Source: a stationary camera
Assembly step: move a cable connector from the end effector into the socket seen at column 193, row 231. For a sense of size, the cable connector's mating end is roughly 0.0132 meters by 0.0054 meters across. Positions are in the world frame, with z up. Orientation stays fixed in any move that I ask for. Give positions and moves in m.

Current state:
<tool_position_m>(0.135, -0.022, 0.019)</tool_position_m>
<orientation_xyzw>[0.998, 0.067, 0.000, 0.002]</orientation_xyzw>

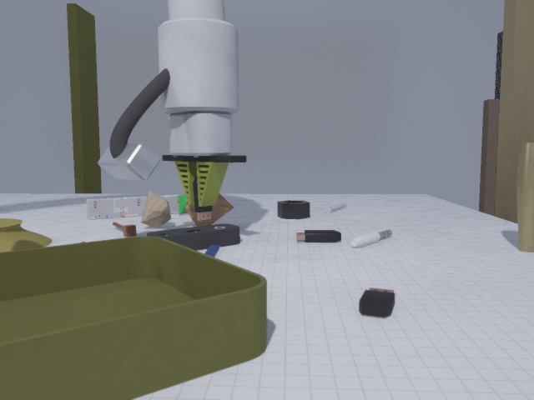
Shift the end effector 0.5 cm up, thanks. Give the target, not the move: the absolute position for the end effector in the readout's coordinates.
(0.135, -0.022, 0.024)
